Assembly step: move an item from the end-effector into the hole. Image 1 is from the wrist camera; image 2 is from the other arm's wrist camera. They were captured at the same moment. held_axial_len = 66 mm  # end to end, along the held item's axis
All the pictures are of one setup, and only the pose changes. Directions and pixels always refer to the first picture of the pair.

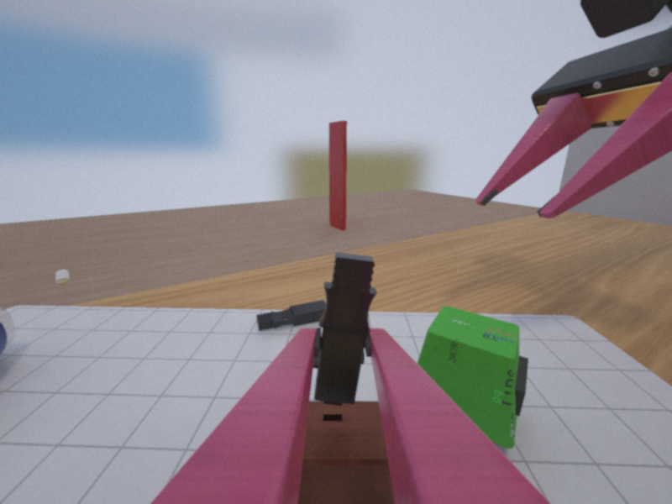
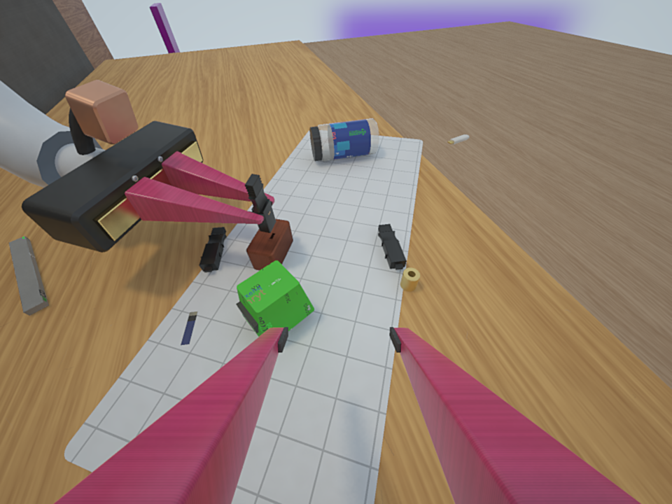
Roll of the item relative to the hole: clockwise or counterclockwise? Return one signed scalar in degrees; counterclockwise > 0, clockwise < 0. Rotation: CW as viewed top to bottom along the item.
0
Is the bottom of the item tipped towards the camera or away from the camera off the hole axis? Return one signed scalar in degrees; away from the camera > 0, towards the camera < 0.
-3

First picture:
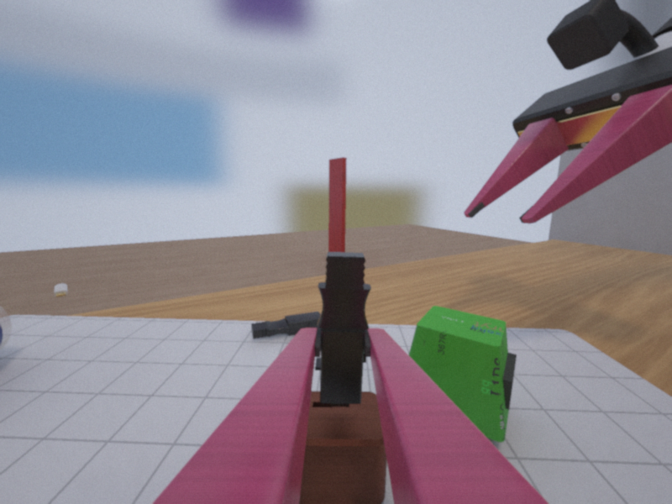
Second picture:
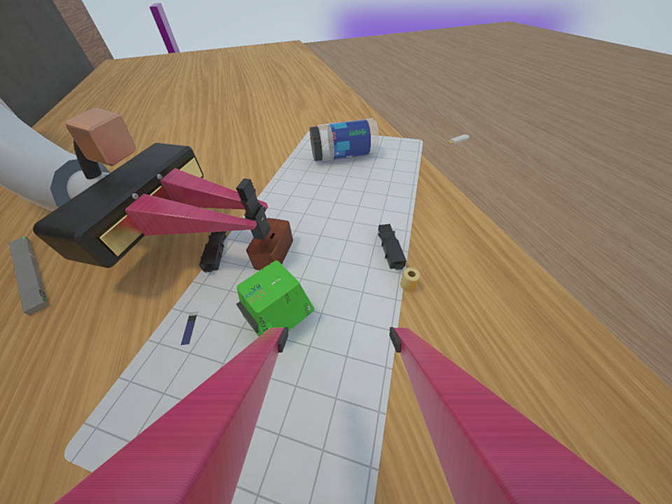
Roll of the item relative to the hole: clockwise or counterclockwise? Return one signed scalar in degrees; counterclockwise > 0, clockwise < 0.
0
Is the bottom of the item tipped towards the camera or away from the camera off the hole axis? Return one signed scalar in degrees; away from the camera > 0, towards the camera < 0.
1

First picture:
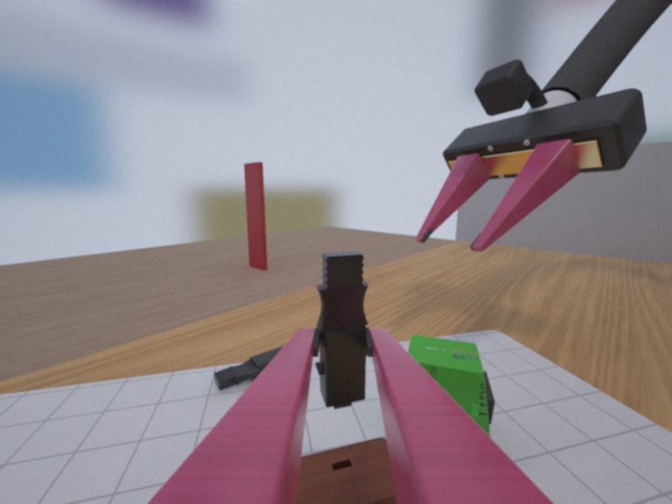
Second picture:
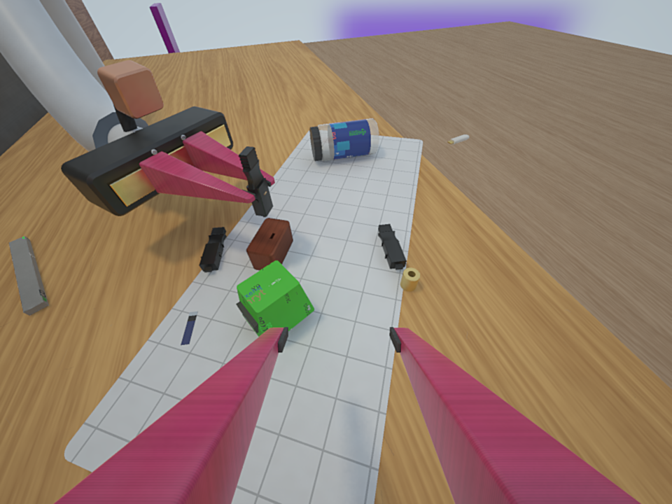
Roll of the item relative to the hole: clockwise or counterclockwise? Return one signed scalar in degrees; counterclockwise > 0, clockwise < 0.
0
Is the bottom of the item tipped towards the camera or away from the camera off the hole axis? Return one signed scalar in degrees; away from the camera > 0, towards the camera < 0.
0

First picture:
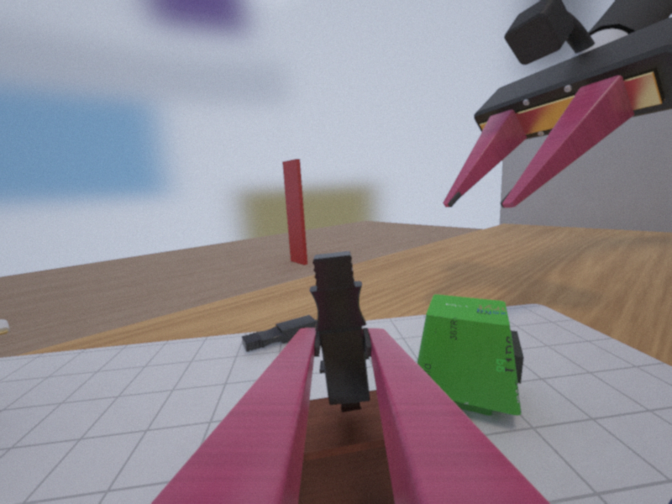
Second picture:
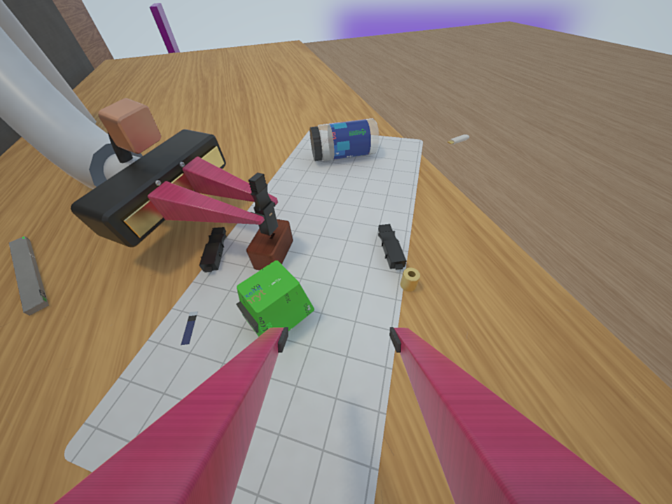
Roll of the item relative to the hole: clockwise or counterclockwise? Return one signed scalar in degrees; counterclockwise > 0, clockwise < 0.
-9
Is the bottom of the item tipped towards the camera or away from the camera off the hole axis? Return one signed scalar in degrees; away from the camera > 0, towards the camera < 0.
1
